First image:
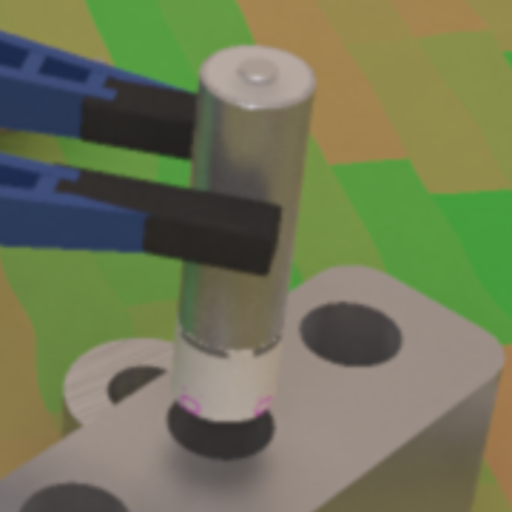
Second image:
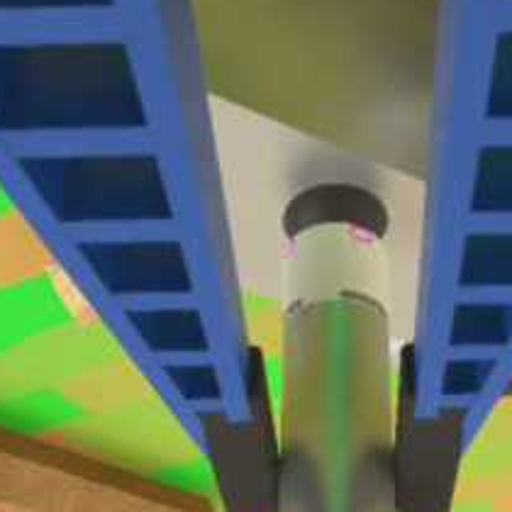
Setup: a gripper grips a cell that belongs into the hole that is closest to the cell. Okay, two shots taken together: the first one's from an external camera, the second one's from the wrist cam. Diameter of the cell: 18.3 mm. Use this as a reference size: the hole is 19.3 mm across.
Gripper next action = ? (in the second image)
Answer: It's lined up and straight, so push it straight in.
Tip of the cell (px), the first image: (222, 388)
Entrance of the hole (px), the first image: (220, 423)
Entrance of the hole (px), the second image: (335, 222)
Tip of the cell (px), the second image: (335, 257)
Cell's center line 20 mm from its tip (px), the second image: (335, 351)
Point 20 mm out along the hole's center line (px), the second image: (336, 312)
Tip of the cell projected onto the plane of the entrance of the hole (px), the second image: (334, 221)
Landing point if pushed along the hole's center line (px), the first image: (218, 423)
